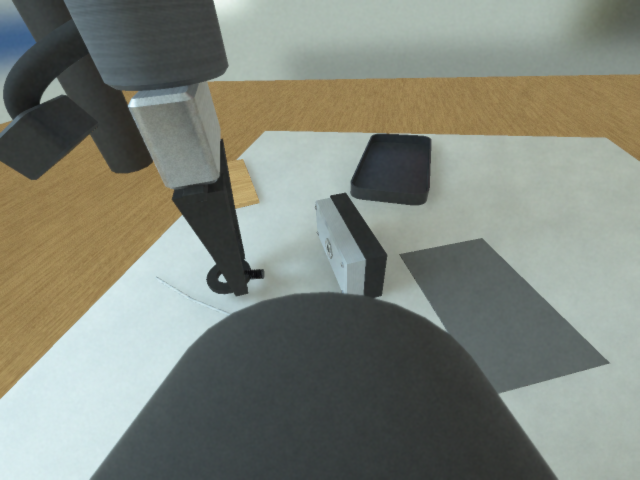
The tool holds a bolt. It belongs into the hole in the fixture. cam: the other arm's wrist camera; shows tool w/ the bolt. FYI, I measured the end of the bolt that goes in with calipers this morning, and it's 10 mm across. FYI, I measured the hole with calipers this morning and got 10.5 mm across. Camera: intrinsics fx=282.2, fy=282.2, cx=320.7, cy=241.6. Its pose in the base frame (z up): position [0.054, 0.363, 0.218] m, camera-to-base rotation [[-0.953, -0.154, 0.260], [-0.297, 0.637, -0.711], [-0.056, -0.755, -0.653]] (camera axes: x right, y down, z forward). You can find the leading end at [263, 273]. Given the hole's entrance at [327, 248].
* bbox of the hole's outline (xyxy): [326, 243, 329, 253]
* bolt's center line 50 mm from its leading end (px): [212, 276]
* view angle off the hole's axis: 80°
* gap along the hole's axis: 66 mm
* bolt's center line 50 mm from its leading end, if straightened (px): [210, 286]
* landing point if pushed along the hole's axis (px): [329, 258]

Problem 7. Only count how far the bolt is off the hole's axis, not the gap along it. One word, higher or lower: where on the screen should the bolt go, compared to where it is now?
higher

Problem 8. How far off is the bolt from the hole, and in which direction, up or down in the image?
10 mm down

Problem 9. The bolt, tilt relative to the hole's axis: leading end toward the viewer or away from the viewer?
toward

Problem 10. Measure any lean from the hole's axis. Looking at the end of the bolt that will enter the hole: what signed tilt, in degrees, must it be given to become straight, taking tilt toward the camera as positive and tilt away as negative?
-11°

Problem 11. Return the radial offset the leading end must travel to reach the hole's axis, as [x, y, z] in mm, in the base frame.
[2.0, -3.2, 10.0]

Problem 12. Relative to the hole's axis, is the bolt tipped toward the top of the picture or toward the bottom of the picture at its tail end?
up

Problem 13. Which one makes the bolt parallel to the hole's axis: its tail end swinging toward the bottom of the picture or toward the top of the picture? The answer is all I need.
down

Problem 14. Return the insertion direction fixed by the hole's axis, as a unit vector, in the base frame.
[-0.84, -0.54, 0.00]

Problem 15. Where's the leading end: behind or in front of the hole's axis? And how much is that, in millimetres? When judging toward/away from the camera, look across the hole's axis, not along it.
Can't tell exactly from this view: somewhere between 12 mm in front and 11 mm behind. I'd look again from closer, or from another side.
